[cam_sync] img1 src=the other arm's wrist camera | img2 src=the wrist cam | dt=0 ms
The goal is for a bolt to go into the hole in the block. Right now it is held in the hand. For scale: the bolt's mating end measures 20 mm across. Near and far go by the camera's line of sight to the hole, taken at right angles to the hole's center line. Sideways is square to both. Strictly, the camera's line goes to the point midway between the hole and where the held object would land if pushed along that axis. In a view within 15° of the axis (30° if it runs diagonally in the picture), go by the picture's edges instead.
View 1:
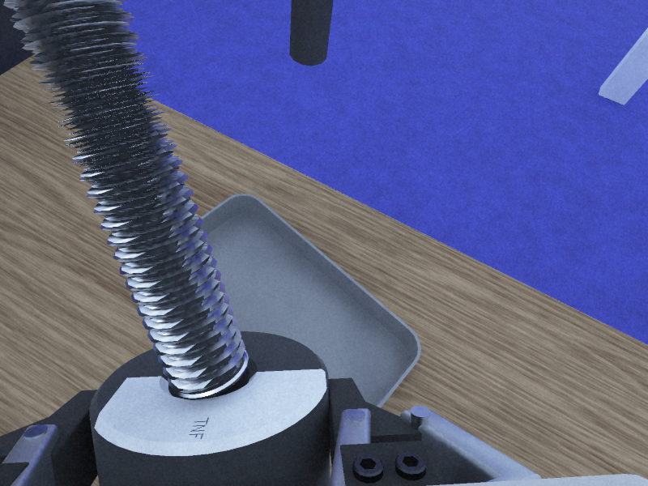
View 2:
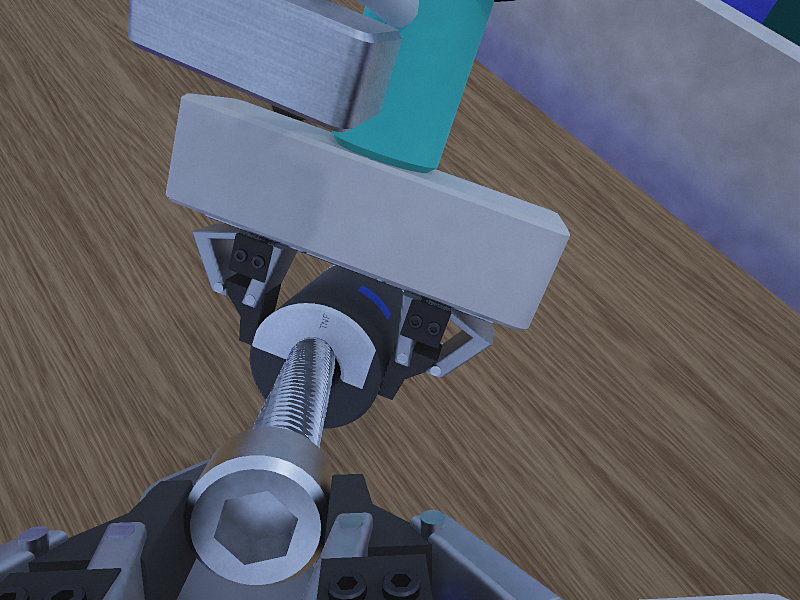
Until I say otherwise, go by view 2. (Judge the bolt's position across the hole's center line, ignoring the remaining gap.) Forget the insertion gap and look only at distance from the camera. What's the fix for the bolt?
Move it away from the camera.
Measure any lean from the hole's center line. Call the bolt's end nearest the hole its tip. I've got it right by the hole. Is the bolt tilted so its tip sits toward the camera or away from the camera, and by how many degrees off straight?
Tip away from the camera, 14.2°
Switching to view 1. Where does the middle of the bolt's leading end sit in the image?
x=211, y=373
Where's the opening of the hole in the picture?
x=209, y=373
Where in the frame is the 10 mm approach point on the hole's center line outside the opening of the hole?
x=206, y=338
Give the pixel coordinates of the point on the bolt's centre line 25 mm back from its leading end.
x=178, y=287
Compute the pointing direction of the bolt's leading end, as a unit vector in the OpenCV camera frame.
[0.20, 0.90, 0.39]
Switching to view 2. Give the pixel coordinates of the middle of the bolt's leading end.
x=312, y=358
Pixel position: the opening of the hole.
x=316, y=371
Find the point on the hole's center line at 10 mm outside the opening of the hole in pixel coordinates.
x=308, y=382
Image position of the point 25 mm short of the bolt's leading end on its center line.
x=305, y=378
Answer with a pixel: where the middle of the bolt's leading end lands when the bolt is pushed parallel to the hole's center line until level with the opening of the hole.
x=315, y=354
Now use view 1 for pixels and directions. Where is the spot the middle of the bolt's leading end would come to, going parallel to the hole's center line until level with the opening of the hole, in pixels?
x=212, y=388
